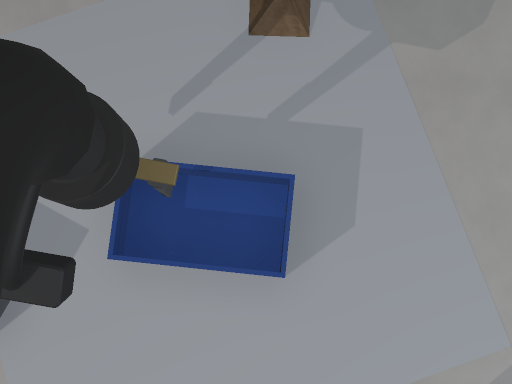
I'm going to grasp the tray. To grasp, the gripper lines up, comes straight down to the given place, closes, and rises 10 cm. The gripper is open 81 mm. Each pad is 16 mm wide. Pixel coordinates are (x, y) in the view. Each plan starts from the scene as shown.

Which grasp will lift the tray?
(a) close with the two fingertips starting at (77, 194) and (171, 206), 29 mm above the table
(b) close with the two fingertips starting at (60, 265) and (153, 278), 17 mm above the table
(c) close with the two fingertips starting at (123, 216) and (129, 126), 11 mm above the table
(a)

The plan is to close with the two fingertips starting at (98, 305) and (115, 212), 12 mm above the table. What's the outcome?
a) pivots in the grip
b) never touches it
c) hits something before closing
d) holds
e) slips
c

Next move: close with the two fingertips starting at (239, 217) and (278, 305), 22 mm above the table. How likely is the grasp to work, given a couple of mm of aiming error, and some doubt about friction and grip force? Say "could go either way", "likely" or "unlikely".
likely
